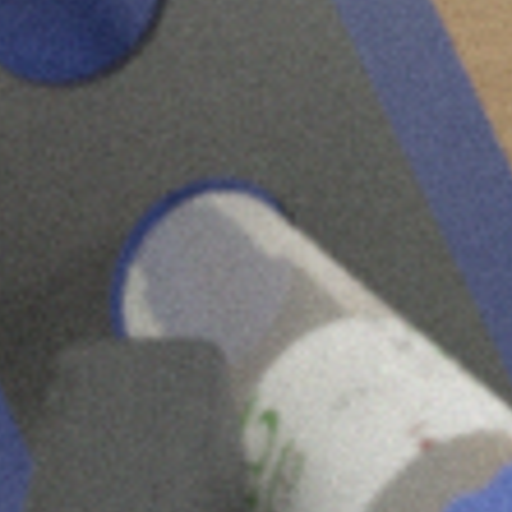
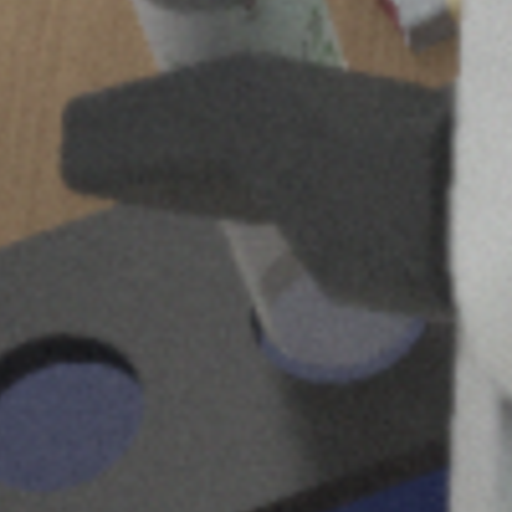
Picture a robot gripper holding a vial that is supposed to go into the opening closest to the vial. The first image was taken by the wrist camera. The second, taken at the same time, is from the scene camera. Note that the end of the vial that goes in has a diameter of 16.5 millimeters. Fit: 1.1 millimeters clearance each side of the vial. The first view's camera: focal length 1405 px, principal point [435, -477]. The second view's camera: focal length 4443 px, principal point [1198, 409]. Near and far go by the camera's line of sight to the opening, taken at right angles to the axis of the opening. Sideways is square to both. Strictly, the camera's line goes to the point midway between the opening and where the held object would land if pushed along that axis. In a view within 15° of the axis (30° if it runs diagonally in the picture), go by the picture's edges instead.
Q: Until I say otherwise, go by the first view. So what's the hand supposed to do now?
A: It's lined up and straight, so guide it straight in.
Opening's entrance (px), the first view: [211, 285]
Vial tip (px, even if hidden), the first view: [211, 286]
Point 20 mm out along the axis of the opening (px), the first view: [267, 352]
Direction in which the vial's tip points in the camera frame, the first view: [-0.37, 0.22, 0.90]
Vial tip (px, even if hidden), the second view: [340, 303]
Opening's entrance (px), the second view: [340, 304]
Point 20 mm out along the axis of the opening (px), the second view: [301, 198]
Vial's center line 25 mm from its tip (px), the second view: [291, 169]
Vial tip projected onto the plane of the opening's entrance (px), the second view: [341, 304]
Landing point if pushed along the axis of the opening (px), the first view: [211, 285]
